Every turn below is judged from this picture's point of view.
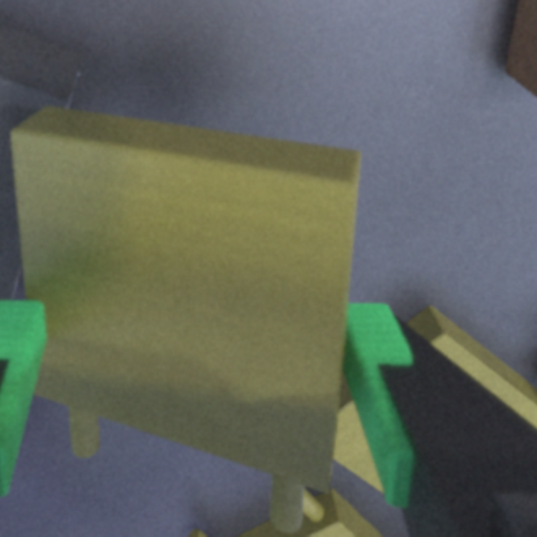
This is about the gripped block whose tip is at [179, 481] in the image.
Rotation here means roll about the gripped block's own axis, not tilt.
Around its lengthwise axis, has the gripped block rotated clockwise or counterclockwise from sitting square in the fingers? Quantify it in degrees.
clockwise, 20°
